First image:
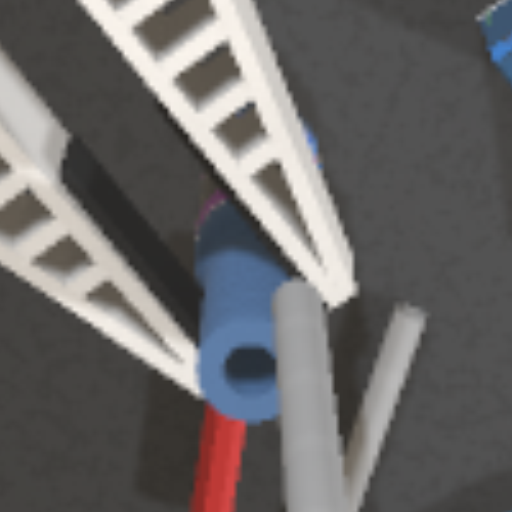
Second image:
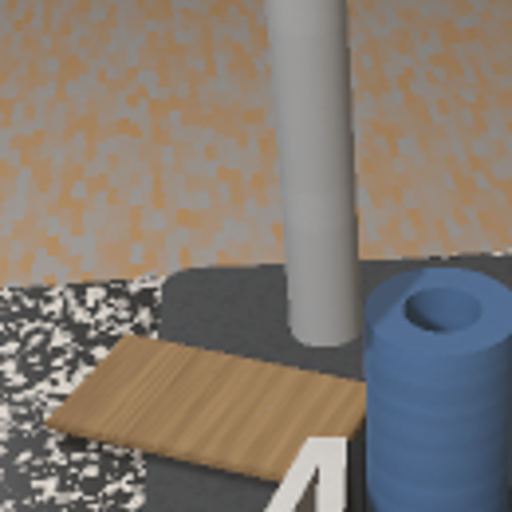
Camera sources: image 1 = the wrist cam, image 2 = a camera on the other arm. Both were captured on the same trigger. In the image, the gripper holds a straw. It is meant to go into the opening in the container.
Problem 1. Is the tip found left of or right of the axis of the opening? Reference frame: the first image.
Right

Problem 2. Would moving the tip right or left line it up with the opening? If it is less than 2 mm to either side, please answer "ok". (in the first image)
Left

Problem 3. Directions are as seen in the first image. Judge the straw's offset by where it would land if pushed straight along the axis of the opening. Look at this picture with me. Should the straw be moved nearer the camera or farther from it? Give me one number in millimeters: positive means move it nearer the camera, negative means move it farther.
-9.7 mm

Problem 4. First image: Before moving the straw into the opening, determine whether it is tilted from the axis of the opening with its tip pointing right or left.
Left

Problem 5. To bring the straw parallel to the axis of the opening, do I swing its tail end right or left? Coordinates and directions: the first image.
Left
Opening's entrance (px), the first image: [251, 370]
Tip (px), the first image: [297, 303]
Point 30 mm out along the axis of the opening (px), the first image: [245, 470]
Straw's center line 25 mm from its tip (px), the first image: [304, 381]
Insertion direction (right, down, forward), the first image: [0.00, -0.48, 0.88]
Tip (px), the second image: [326, 326]
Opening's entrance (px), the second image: [442, 309]
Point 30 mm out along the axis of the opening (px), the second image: [449, 1]
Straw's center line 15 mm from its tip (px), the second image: [317, 177]
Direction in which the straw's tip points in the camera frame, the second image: [0.02, 0.83, 0.56]
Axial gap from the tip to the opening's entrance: 1.0 mm
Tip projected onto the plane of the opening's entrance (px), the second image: [326, 335]
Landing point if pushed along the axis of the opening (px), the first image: [297, 301]

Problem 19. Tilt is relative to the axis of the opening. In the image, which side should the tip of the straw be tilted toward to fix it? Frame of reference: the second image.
Left

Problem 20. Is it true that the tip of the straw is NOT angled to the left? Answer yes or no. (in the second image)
yes
